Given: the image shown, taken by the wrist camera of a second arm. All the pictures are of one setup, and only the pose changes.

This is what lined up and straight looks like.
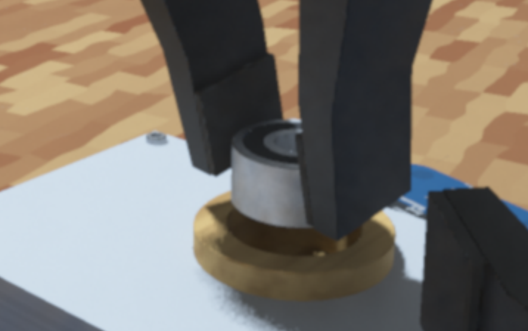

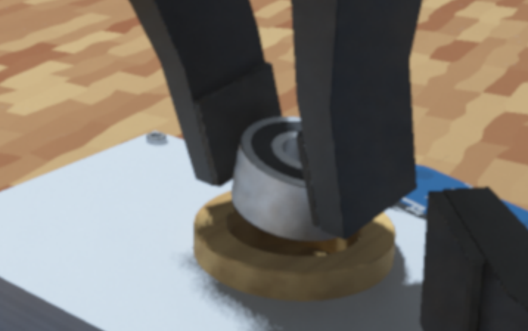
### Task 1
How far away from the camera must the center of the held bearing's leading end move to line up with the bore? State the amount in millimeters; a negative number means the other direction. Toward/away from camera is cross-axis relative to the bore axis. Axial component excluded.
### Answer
0.1
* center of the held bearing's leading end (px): [295, 200]
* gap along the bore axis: 5.3 mm

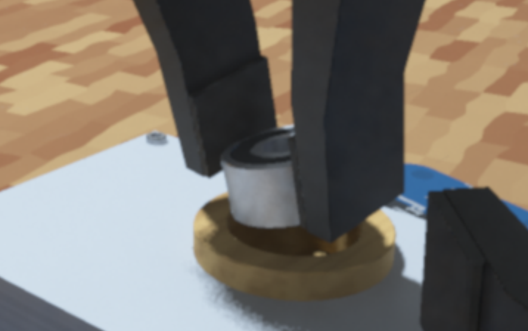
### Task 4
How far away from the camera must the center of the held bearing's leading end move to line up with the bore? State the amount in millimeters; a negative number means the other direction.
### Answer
0.1
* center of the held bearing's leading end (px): [295, 200]
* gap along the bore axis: 5.4 mm

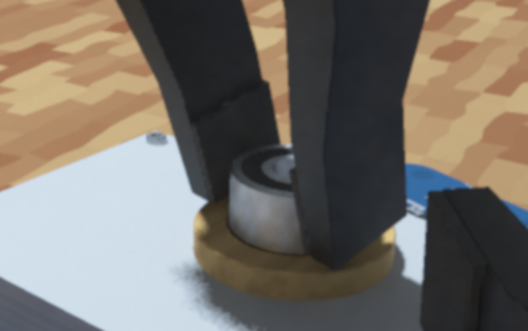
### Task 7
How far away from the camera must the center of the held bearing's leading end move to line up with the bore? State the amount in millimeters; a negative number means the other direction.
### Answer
0.1
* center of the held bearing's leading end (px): [293, 222]
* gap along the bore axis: 0.2 mm

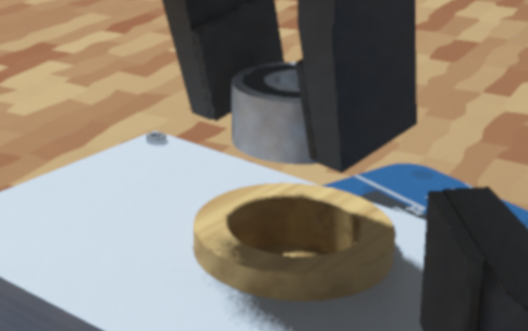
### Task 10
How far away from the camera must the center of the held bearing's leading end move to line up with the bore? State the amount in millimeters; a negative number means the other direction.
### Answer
-0.2
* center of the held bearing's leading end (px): [298, 139]
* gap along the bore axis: 18.9 mm

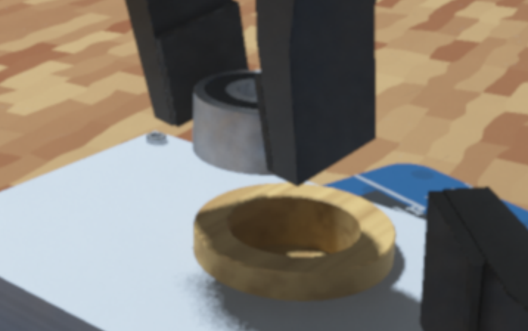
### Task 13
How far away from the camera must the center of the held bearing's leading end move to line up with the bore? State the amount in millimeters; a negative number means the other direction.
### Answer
1.3
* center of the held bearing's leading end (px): [259, 148]
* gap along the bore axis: 17.1 mm

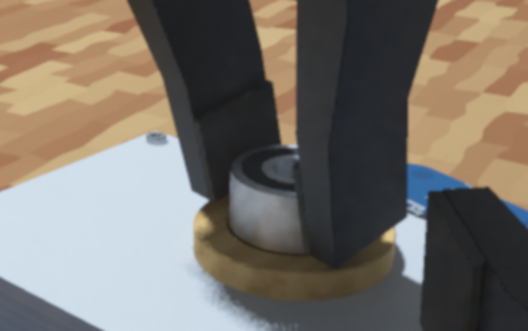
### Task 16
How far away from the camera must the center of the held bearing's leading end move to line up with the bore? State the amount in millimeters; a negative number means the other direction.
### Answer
0.0
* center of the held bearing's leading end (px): [293, 222]
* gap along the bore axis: 0.1 mm
